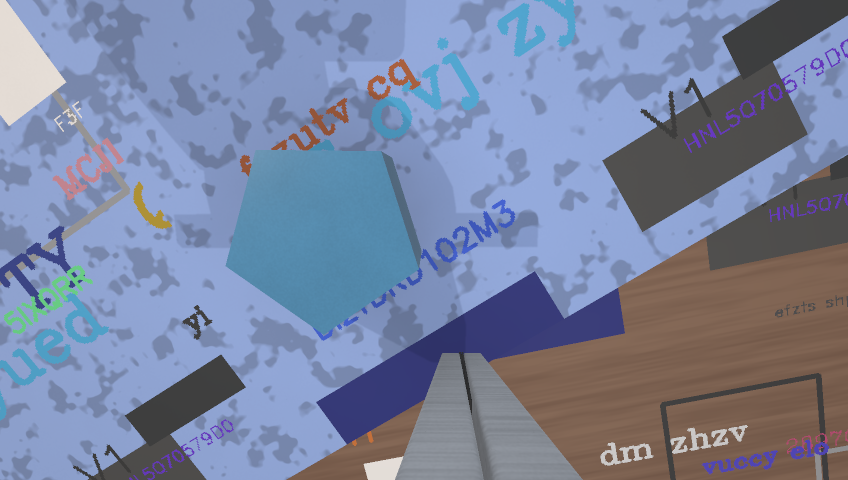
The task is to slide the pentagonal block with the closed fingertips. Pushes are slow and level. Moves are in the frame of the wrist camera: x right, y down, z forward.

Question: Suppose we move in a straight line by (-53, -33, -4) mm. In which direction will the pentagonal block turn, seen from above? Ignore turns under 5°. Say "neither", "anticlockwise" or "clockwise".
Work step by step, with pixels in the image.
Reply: The push goes from (460, 372) to (309, 281).
In the image, it goes mostly left.
The center of mass is at (333, 229).
The push's line passes below the center of mass.
Pushing left, below the center of mass, turns it clockwise.
Answer: clockwise

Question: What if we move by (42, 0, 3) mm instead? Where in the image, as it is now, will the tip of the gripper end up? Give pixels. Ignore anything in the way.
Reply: (576, 369)

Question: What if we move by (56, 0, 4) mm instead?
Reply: (611, 368)

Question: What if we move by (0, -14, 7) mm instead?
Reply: (459, 327)
